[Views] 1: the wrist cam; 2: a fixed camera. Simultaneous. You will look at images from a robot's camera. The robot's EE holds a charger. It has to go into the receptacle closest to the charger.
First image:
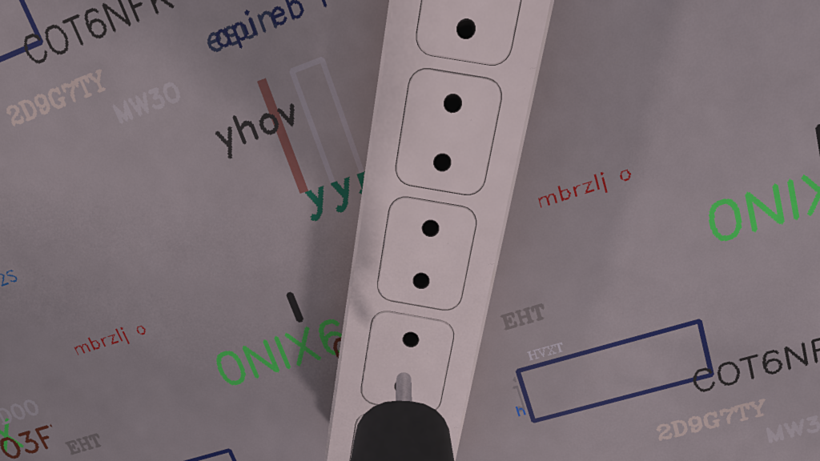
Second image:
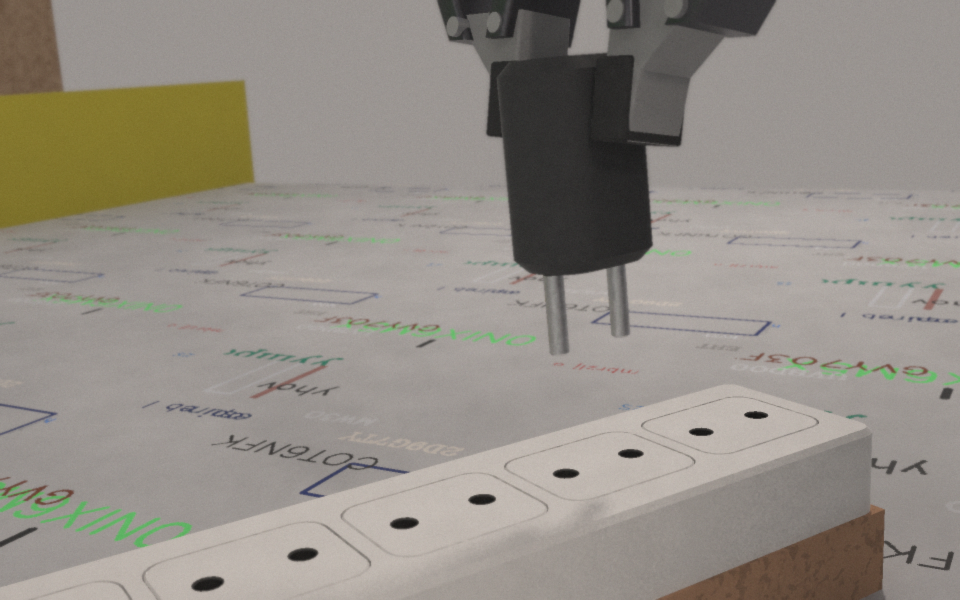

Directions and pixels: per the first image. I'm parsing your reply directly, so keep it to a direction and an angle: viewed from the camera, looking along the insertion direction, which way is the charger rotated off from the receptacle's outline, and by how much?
counterclockwise 6°
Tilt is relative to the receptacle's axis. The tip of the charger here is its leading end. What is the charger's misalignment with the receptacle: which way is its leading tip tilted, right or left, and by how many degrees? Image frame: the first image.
Left, 3 degrees
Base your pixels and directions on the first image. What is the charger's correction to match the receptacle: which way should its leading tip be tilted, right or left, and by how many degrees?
Right, 3 degrees
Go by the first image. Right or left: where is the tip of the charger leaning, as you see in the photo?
left
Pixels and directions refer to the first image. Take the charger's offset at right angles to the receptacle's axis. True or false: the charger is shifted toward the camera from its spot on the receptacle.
True
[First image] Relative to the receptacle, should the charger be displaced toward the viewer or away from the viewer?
Away from the viewer
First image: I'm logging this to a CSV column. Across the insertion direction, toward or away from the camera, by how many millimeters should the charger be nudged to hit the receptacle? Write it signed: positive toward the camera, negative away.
-1.2
